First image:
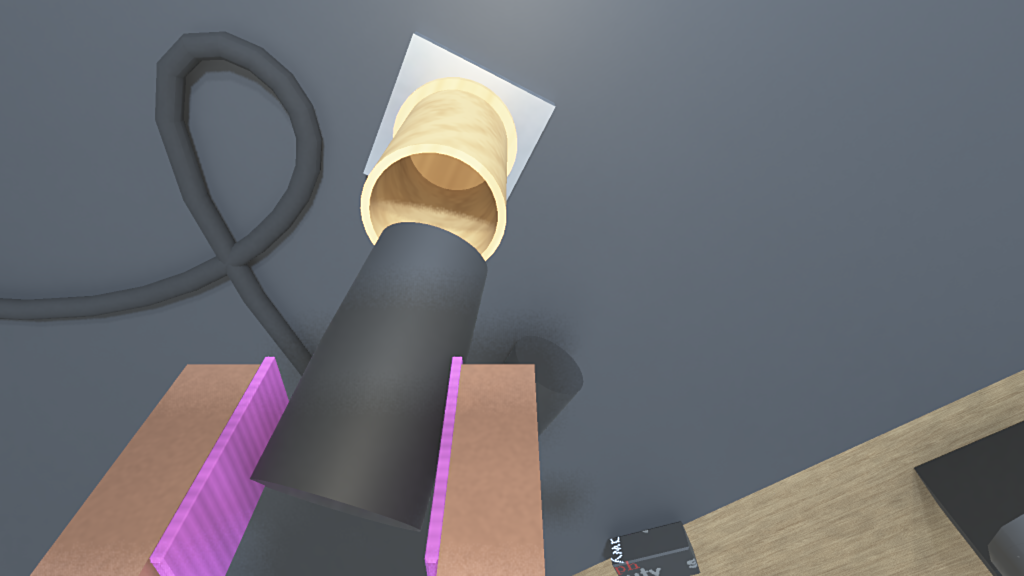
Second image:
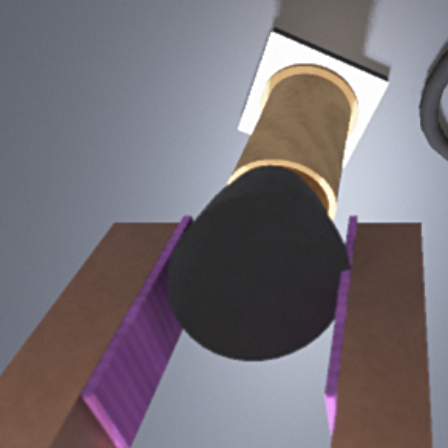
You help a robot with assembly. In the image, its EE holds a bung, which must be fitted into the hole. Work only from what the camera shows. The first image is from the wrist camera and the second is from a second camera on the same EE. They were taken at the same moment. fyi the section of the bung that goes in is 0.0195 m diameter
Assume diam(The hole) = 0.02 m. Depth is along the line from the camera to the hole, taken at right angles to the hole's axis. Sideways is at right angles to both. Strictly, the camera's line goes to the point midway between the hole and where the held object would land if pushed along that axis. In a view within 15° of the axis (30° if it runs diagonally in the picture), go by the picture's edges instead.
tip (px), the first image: (433, 257)
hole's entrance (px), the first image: (433, 215)
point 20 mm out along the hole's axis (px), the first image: (413, 281)
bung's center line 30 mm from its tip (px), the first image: (356, 455)
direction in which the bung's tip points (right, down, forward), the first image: [0.25, -0.84, 0.48]
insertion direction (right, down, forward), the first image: [0.00, -0.53, 0.85]
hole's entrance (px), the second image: (281, 203)
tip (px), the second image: (269, 208)
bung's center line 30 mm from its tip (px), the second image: (264, 261)
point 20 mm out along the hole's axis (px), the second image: (257, 281)
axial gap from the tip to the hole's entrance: 6.0 mm
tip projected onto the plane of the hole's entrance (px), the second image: (276, 188)
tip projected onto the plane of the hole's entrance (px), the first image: (438, 239)
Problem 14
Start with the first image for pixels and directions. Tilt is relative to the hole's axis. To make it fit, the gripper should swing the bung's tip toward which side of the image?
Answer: Left
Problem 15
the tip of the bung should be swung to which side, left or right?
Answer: left
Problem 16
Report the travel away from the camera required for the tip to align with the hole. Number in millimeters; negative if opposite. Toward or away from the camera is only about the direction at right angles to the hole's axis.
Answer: -3.8
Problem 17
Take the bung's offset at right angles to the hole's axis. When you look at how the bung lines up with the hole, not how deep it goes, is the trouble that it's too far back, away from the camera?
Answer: Yes
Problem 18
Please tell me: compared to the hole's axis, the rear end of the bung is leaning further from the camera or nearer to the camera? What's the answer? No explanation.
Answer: further
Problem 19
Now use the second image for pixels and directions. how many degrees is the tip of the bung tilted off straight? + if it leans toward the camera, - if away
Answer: -32°
